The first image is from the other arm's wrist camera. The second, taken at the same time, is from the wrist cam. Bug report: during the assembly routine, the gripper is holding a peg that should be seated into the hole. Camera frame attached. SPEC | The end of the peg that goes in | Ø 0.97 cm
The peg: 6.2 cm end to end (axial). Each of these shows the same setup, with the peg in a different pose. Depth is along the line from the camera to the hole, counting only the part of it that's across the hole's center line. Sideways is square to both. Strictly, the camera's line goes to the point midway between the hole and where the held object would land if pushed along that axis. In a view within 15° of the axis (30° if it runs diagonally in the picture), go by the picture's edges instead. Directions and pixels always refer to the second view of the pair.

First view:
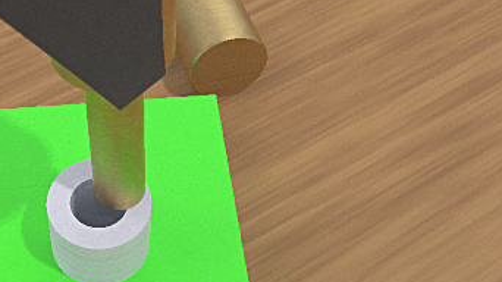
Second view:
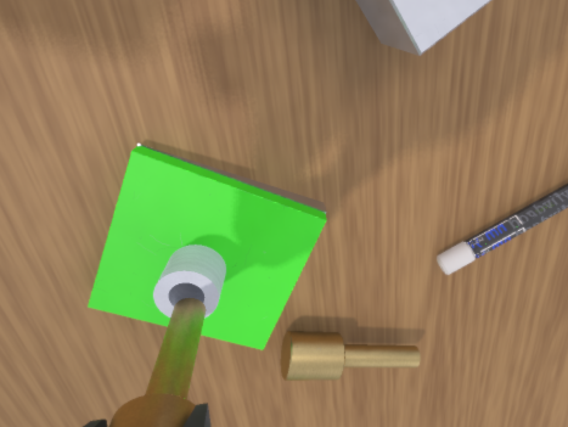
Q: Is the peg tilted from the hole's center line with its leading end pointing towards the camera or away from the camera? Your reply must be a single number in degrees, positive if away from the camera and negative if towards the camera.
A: 1
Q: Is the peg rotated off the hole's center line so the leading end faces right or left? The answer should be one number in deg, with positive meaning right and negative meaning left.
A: -3
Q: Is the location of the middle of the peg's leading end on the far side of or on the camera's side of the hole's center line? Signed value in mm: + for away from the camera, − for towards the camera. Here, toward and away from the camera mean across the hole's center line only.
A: 4
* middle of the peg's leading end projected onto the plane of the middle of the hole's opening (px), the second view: (190, 308)

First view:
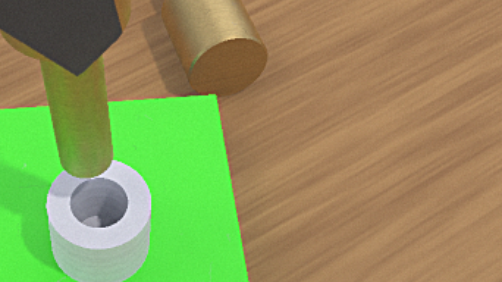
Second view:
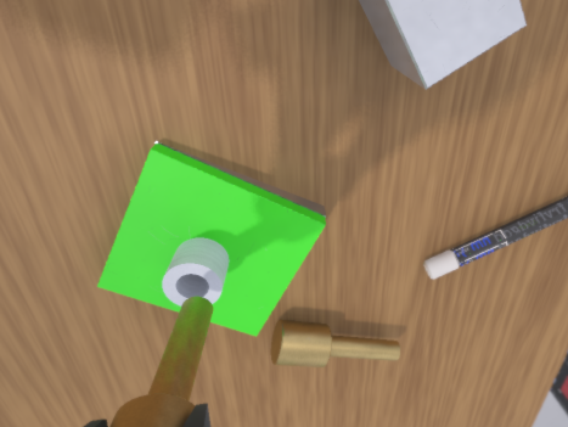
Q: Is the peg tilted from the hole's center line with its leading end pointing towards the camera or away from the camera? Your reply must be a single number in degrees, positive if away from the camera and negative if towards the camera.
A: 3
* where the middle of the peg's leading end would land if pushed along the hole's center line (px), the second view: (204, 286)

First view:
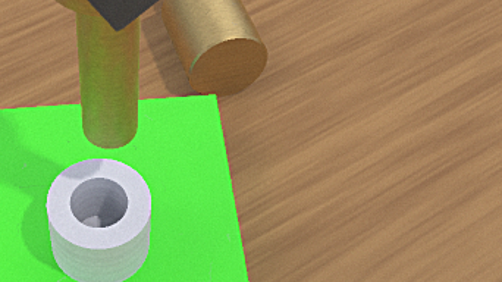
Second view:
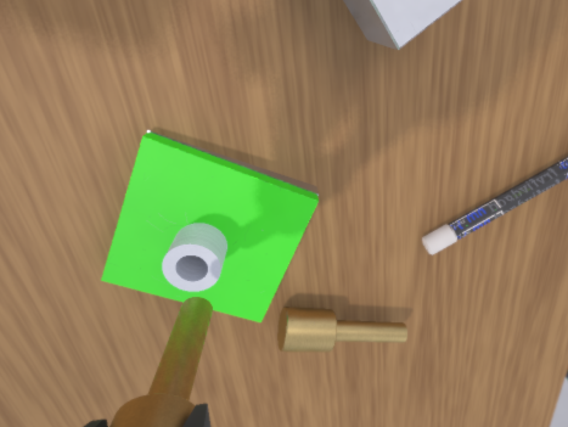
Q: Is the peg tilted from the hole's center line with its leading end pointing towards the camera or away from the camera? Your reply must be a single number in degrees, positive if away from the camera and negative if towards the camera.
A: 0
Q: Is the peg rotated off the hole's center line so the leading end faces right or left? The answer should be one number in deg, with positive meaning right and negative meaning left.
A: 0
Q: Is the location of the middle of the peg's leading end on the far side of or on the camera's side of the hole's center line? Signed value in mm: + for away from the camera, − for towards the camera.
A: 3
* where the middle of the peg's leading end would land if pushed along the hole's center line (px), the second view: (206, 279)

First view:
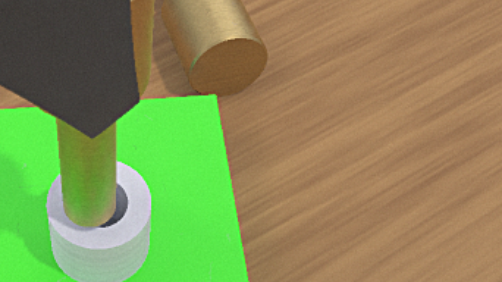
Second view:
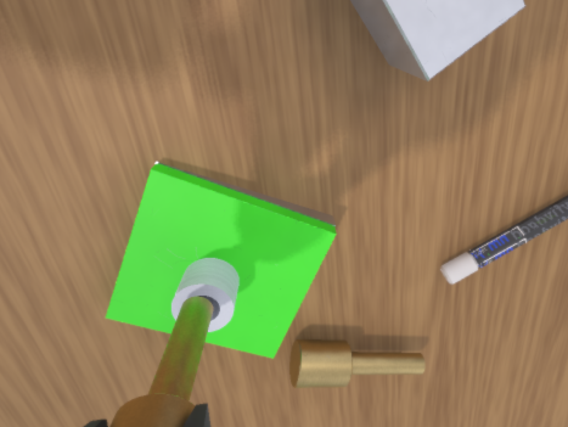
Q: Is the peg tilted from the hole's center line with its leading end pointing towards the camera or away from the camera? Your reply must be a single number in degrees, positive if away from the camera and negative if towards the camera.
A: 0
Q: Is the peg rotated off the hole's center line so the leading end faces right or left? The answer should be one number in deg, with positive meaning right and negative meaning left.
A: 0
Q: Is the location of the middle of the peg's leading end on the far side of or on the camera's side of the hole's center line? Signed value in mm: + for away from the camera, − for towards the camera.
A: -2
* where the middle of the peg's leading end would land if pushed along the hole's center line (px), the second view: (199, 303)

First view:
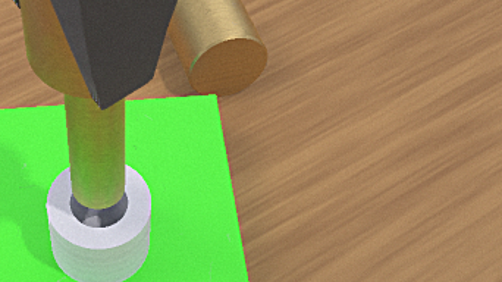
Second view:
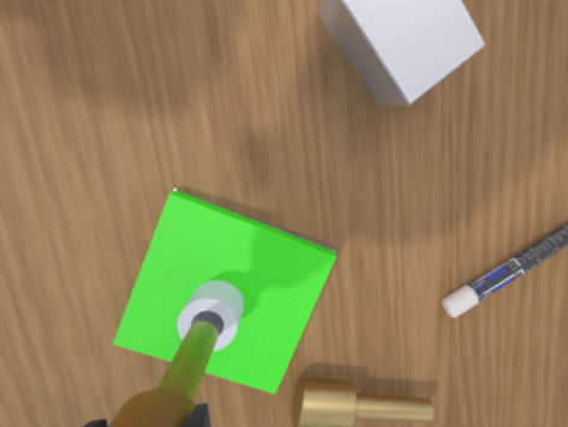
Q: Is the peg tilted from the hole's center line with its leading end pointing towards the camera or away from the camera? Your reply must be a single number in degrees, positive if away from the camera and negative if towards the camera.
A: 0
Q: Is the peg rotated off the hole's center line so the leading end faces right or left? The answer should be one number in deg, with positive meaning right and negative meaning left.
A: 0
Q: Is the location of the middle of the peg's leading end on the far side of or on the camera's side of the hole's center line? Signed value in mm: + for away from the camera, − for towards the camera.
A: 0
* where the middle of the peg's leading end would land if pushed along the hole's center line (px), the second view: (207, 325)
